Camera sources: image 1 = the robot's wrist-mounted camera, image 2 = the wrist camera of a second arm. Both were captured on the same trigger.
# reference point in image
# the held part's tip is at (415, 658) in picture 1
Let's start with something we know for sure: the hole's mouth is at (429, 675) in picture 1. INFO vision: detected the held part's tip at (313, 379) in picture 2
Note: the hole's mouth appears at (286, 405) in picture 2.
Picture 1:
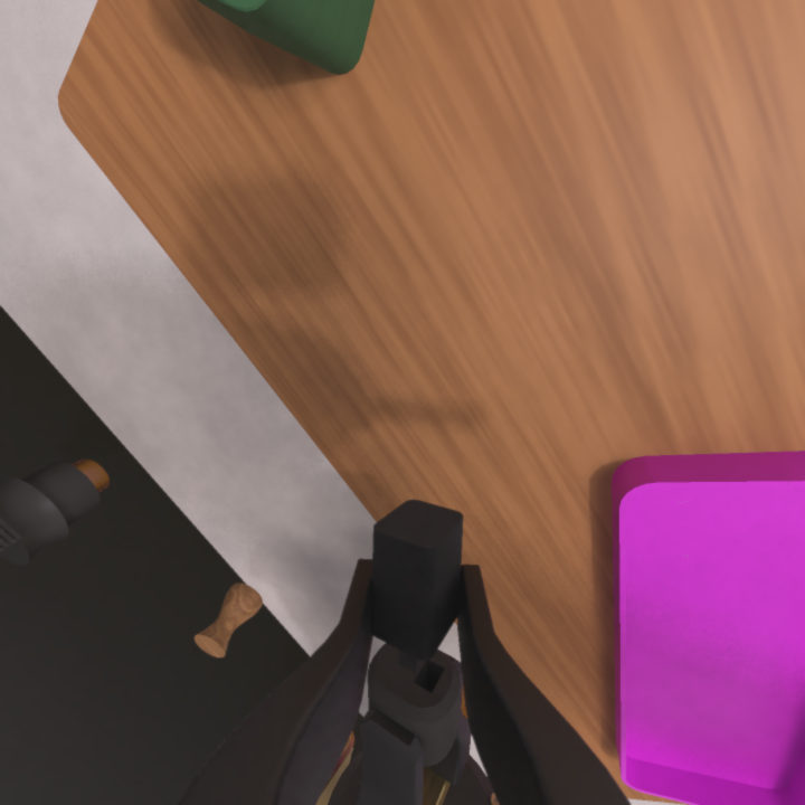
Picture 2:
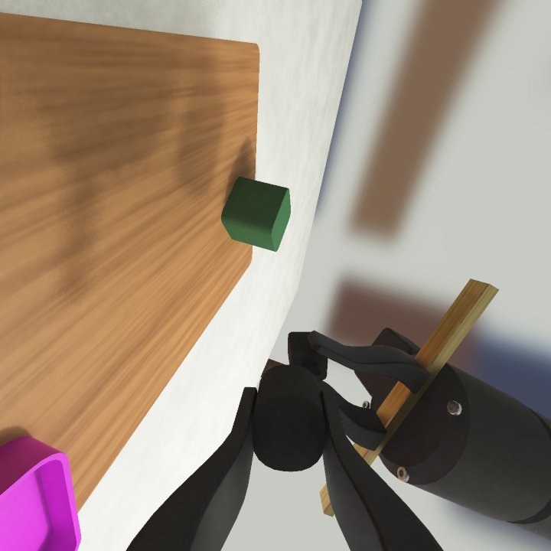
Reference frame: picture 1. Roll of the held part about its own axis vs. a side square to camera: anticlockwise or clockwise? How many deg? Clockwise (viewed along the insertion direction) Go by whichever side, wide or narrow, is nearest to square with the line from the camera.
clockwise, 28°

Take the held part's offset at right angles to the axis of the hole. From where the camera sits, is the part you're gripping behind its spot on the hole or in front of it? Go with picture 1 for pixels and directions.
In front

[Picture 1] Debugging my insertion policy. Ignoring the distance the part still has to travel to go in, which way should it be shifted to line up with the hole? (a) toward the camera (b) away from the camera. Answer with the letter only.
b

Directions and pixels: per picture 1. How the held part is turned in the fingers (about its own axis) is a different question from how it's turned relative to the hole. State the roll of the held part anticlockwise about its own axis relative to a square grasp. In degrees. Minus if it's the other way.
-28

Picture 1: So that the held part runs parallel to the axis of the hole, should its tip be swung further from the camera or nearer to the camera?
further
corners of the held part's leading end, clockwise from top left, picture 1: (413, 643), (431, 652), (416, 675), (398, 665)
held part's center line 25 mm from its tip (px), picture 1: (419, 545)
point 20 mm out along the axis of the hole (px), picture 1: (431, 608)
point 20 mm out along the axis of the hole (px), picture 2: (287, 370)
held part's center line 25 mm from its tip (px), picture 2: (303, 348)
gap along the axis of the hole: 17.3 mm
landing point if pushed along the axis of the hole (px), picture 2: (318, 411)
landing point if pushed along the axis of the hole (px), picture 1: (414, 719)

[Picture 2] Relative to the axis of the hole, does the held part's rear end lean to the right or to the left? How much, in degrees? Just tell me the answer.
left, 5°

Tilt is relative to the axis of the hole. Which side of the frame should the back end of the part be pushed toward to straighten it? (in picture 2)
Right
